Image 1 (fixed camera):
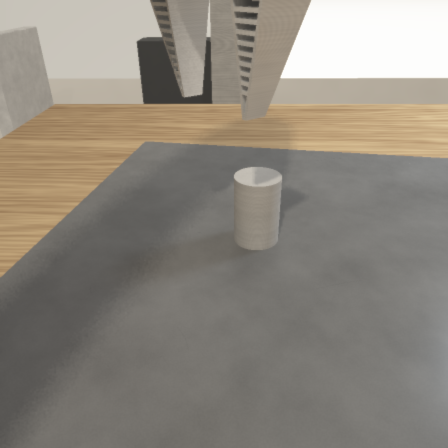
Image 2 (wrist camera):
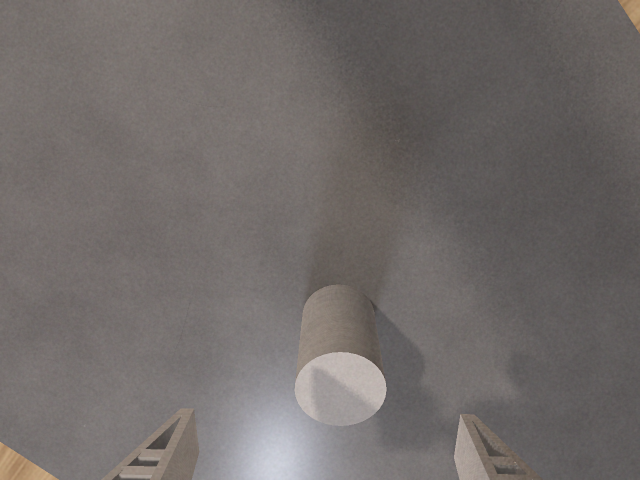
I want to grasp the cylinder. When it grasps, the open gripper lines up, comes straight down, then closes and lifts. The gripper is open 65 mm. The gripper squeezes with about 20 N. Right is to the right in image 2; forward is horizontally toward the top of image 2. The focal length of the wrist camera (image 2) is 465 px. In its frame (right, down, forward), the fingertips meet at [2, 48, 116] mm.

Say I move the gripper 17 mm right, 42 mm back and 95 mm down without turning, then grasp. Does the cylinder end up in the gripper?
Yes

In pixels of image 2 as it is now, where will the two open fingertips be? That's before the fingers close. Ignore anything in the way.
[294, 347] and [432, 350]

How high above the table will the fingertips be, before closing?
21 mm
